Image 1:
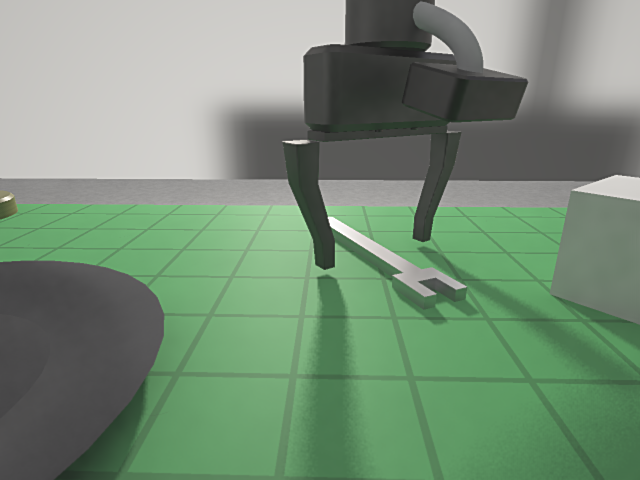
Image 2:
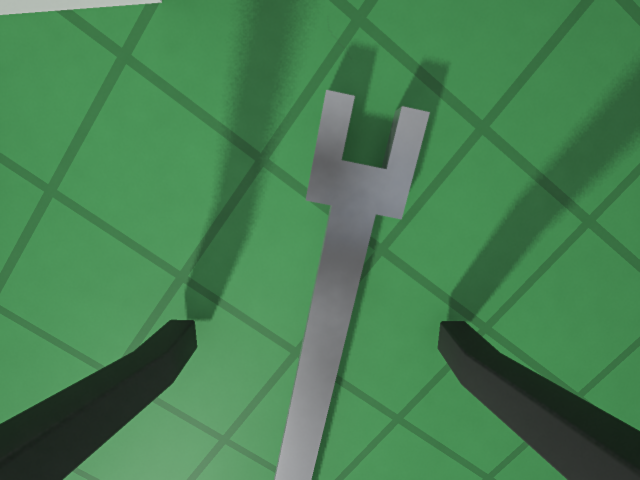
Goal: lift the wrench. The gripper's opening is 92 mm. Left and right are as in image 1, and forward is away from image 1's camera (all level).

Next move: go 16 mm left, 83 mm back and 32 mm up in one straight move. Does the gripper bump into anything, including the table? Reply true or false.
false
